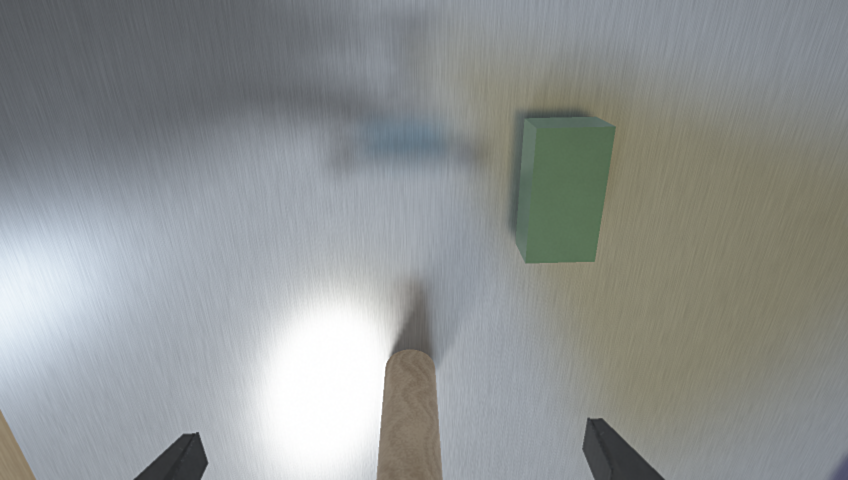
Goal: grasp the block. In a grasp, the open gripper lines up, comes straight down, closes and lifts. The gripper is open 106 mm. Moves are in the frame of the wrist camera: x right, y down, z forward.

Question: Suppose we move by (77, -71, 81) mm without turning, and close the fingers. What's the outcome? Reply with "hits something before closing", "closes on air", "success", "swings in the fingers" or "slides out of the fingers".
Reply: closes on air

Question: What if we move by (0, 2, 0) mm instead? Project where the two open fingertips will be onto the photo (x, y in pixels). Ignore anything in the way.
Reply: (204, 455) and (584, 441)

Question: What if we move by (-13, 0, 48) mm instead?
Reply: (229, 391) and (506, 381)
